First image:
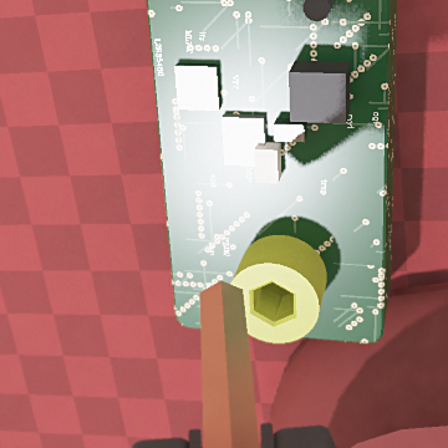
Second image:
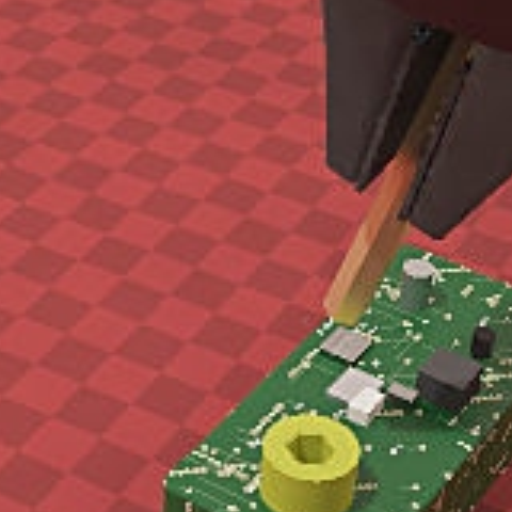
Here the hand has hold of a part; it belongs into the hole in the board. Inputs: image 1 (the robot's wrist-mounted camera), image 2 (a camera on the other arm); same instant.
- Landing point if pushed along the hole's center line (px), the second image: (332, 397)
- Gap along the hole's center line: 16.6 mm
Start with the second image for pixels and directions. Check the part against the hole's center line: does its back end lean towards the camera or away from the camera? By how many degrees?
Towards, 7°
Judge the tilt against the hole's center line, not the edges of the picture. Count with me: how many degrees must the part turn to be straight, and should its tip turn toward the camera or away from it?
7 degrees, toward the camera.
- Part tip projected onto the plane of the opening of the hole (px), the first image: (249, 237)
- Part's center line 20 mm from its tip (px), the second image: (391, 215)
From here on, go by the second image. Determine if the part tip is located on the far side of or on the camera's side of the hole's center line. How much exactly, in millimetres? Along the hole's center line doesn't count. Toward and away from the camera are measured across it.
Far side, 11.4 mm
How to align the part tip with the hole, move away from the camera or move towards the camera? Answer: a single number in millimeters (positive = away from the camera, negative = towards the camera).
-11.4
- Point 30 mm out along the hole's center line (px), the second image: (330, 283)
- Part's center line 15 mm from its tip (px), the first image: (226, 372)
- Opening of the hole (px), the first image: (272, 303)
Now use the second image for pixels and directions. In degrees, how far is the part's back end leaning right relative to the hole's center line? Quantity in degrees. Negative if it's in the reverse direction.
14
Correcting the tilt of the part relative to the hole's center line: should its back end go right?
No
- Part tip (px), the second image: (342, 311)
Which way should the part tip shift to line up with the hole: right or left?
Left
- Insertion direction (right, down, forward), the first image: [0.19, -0.39, 0.90]
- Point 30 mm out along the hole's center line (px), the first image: (225, 442)
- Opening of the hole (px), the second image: (311, 447)
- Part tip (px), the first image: (222, 299)
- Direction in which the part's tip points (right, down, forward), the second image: [-0.24, 0.63, 0.74]
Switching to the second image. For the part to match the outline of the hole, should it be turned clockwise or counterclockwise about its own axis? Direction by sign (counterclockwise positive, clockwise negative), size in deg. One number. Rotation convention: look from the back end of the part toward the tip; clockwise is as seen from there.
0
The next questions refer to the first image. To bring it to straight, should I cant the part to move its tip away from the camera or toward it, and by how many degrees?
Tip toward the camera, 6°
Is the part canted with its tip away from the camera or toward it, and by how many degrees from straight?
Tip away from the camera, 6°
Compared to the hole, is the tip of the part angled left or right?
Left.
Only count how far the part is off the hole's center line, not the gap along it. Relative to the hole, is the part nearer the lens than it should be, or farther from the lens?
Nearer
